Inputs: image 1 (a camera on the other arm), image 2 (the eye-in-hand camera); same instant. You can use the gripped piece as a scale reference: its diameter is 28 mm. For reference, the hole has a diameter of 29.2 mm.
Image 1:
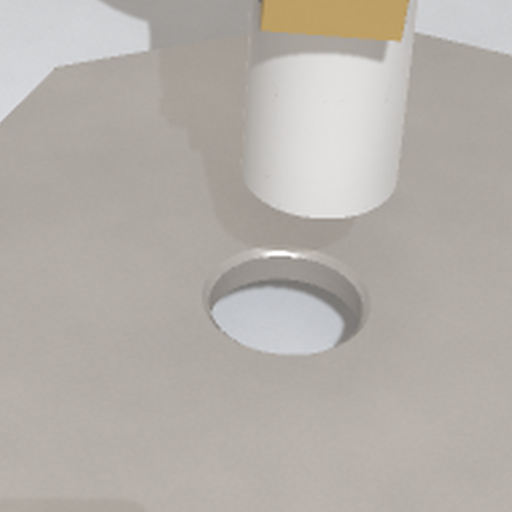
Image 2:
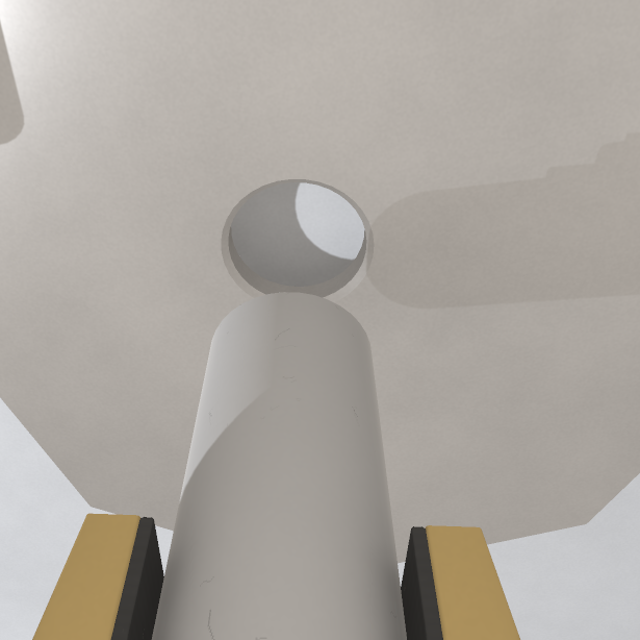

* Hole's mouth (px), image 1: [286, 298]
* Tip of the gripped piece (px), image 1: [319, 171]
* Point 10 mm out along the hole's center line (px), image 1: [289, 256]
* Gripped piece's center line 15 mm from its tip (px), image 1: [325, 101]
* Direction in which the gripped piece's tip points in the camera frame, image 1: [-0.04, 0.83, 0.55]
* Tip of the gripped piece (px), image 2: [290, 358]
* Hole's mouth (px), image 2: [297, 248]
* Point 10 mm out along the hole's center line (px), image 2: [296, 275]
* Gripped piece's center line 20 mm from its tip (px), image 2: [287, 448]
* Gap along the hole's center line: 30 mm
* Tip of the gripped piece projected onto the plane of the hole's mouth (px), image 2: [294, 264]
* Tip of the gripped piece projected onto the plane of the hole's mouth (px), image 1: [308, 300]
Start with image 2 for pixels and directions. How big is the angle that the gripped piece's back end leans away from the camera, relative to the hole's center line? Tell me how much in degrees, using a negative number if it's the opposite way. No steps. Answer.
0.0
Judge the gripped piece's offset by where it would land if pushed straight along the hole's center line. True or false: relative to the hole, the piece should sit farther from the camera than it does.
False
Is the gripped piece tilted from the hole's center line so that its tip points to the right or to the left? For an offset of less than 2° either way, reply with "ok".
ok
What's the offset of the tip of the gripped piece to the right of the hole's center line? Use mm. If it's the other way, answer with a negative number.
0
